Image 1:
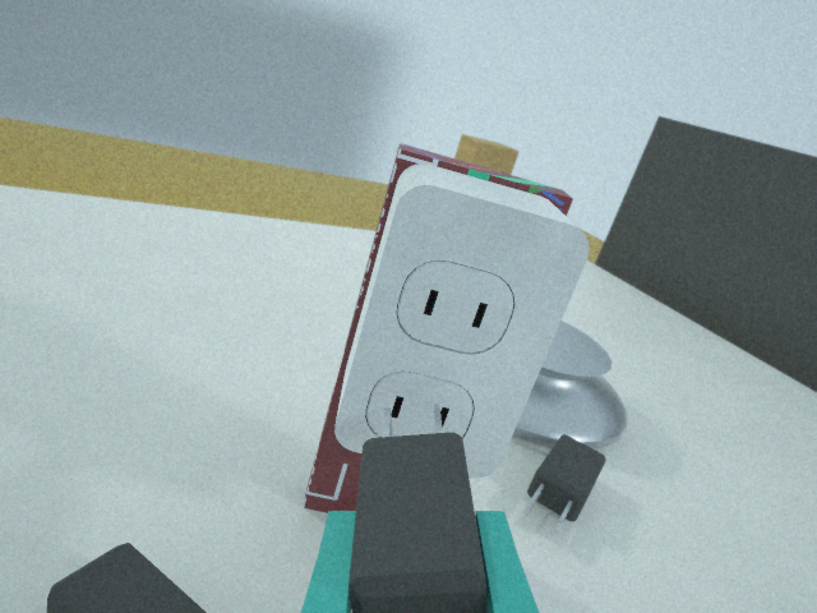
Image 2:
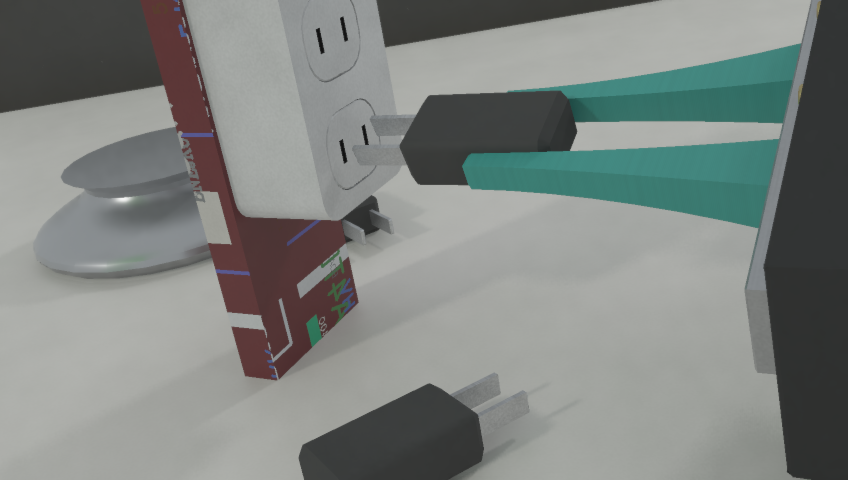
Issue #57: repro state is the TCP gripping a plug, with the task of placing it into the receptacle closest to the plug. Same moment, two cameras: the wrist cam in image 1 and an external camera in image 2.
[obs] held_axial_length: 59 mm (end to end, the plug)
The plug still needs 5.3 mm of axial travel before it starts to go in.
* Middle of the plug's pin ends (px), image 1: [412, 415]
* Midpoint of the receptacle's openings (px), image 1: [419, 412]
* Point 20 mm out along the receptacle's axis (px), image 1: [422, 460]
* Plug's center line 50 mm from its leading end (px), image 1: [418, 574]
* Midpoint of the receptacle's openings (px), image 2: [354, 143]
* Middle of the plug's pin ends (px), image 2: [364, 140]
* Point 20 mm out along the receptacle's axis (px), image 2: [415, 143]
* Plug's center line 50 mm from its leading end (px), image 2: [530, 138]
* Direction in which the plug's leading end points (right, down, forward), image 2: [-0.88, -0.04, 0.47]
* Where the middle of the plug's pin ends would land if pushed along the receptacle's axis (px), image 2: [348, 140]
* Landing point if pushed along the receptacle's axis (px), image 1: [412, 404]

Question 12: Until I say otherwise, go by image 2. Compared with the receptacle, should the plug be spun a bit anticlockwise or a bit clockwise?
clockwise

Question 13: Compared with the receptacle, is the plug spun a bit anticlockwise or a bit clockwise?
anticlockwise

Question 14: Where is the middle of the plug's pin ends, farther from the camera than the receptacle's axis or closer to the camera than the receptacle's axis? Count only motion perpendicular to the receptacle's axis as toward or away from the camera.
Closer

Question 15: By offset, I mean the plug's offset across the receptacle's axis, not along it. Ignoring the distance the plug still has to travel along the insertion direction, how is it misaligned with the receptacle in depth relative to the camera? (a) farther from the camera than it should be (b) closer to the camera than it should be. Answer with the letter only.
b

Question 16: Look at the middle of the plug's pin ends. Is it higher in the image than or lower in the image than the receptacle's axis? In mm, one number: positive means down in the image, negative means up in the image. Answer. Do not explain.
-1.0

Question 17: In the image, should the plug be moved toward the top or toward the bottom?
Bottom

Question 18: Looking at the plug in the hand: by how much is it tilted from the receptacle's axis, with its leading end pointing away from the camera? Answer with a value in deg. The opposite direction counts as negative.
0

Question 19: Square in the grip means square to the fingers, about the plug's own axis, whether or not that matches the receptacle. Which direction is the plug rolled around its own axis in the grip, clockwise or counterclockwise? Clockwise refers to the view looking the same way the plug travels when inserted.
Counterclockwise
